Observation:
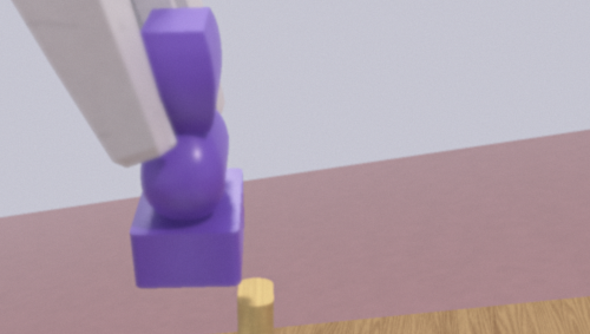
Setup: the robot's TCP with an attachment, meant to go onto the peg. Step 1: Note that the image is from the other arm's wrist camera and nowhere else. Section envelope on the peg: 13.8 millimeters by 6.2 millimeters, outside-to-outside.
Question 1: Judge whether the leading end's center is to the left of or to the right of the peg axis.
left
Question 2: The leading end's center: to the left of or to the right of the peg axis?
left
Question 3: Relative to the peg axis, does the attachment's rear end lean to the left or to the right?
left
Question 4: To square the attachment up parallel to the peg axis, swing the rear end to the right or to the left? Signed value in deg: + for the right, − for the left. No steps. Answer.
2
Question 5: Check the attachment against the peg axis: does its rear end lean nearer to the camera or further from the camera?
nearer
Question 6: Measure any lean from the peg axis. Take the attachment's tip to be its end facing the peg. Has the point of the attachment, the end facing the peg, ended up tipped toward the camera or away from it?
Away from it
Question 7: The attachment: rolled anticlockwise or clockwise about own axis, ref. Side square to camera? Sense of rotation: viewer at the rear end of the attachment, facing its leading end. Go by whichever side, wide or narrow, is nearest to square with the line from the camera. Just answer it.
clockwise
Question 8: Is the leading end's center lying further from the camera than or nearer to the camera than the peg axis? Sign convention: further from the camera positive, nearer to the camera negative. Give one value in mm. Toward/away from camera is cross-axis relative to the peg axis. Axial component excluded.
-2
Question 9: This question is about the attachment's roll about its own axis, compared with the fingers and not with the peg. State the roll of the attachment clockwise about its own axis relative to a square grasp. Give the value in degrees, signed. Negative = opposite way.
-9
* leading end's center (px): (194, 250)
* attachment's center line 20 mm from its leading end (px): (185, 140)
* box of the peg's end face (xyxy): [237, 278, 273, 306]
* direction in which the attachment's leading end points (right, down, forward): [0.03, 0.90, 0.44]
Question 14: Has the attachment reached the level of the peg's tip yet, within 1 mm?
no
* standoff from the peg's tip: 8 mm
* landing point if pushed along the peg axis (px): (195, 296)
